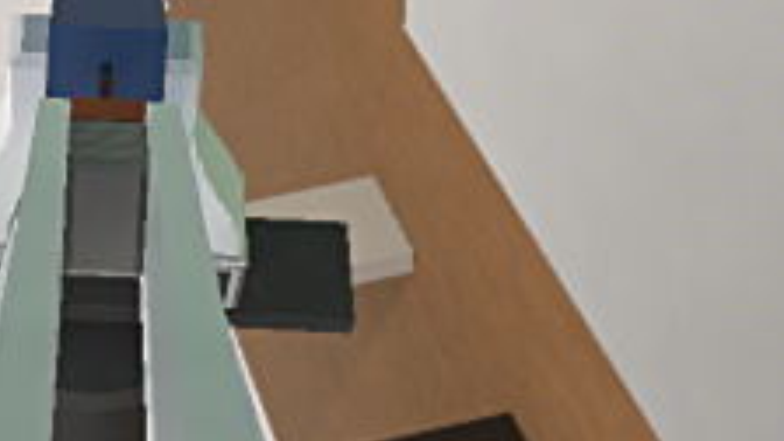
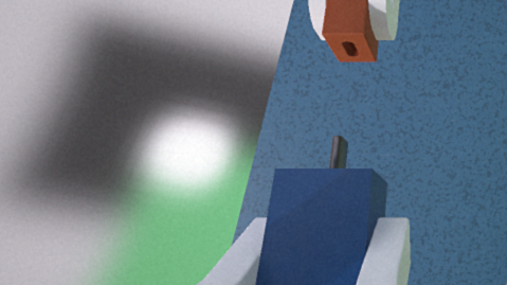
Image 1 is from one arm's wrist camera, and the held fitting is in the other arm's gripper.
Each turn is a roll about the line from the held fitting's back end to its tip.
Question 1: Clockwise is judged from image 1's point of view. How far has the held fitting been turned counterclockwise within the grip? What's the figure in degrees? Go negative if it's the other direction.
0
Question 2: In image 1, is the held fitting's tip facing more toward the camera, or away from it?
toward
